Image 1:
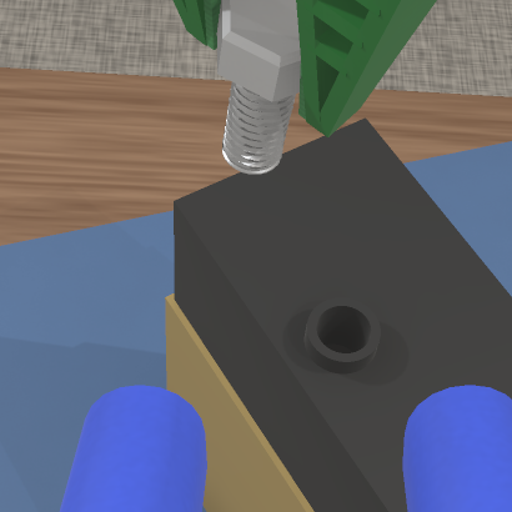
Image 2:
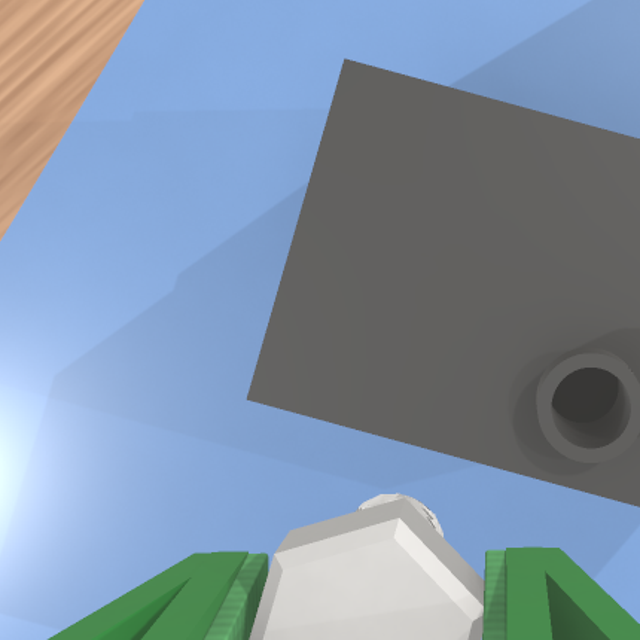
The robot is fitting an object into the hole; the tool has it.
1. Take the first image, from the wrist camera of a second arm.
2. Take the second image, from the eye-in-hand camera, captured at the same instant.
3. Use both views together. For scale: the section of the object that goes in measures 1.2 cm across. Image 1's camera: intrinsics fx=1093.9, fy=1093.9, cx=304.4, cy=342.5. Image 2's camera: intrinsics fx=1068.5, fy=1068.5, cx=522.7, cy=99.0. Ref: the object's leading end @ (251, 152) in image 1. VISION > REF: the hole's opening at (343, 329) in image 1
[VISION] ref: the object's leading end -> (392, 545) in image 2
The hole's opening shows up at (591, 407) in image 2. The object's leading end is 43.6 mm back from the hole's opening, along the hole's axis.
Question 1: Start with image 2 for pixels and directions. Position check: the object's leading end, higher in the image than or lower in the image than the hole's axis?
lower
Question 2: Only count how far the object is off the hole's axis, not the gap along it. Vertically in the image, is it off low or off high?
Low
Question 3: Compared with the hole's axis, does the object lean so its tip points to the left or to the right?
left
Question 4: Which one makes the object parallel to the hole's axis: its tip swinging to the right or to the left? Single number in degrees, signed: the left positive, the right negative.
-2
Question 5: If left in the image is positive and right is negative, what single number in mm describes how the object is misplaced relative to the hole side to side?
+26.4 mm
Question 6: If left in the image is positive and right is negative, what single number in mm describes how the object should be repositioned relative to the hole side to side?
-26.4 mm
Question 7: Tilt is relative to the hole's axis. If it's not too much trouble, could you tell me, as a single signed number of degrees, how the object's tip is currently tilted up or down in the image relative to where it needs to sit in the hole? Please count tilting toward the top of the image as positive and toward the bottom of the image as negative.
-4°
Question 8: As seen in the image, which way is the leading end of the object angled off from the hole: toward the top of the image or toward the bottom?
bottom
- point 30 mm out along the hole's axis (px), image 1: (363, 254)
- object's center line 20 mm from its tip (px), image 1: (265, 78)
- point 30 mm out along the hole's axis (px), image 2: (610, 457)
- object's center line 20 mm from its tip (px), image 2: (377, 599)
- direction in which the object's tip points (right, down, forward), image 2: [-0.05, 0.15, 0.99]
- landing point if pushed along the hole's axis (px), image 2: (421, 450)
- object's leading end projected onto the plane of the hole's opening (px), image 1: (240, 275)
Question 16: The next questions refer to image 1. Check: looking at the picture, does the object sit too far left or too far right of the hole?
Too far left
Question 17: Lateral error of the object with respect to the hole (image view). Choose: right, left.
Left
